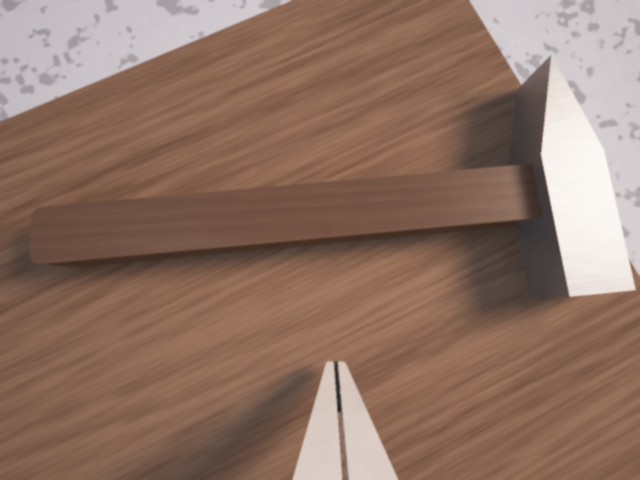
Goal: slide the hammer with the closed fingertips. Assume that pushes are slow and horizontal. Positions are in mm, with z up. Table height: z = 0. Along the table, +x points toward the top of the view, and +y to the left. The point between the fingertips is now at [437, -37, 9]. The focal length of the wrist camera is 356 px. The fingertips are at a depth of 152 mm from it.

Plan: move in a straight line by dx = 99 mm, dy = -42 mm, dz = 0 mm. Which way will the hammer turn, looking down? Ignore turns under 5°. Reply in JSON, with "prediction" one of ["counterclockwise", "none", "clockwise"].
{"prediction": "clockwise"}
